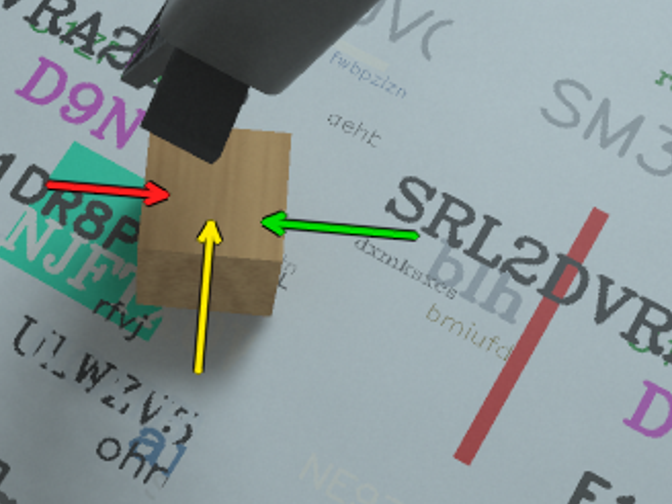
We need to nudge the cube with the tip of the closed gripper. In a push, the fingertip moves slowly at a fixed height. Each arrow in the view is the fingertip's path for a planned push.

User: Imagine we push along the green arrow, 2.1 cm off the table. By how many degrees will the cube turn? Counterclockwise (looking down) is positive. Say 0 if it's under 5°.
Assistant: 0

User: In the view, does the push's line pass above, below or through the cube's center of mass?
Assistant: Through it

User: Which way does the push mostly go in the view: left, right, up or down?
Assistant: left

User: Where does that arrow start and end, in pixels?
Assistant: From (414, 235) to (265, 222)
